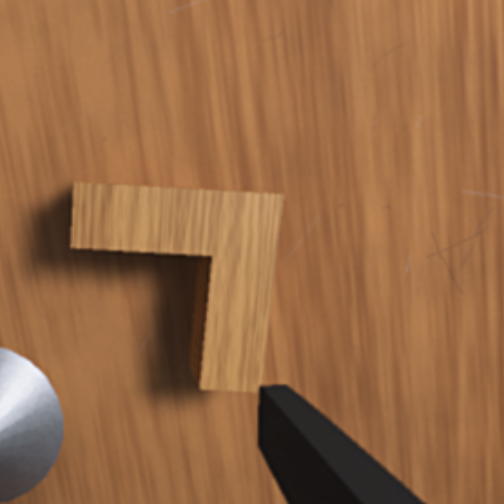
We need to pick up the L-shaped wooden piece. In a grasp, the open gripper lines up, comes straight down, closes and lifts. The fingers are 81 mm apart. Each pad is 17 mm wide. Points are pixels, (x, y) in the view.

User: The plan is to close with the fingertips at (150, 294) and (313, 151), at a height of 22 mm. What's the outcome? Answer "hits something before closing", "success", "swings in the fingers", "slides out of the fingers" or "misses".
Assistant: success
